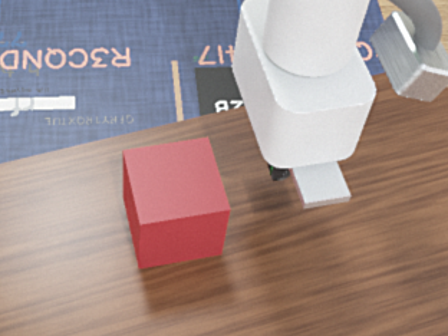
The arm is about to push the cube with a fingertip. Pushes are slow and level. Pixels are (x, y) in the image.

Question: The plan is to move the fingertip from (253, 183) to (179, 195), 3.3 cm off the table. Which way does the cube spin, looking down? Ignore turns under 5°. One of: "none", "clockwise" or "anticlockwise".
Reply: none
